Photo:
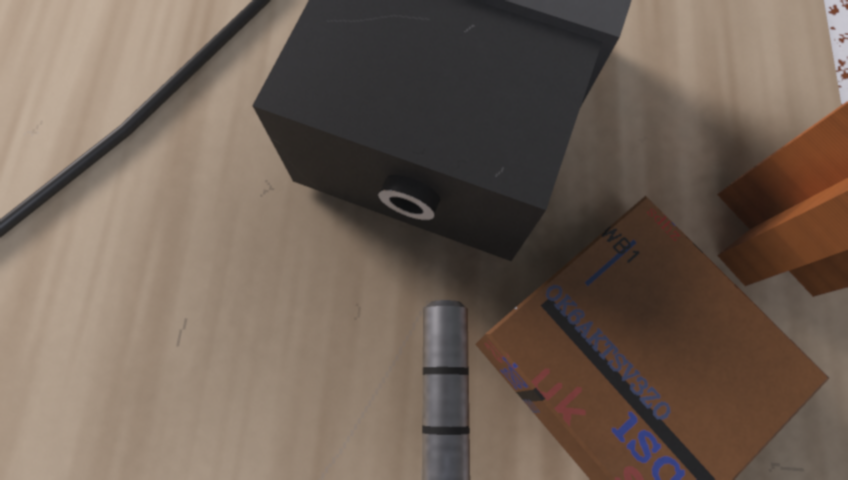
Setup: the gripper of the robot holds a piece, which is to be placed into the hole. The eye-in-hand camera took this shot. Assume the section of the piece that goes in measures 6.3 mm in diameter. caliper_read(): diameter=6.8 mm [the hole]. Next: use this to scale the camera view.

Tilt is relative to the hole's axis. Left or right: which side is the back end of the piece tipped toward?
Right

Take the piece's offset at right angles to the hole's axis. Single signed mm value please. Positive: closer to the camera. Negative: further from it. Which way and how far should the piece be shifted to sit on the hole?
-18.3

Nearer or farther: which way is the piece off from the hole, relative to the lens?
Nearer

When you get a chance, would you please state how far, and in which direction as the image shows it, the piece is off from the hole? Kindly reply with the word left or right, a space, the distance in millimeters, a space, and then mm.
right 11.5 mm
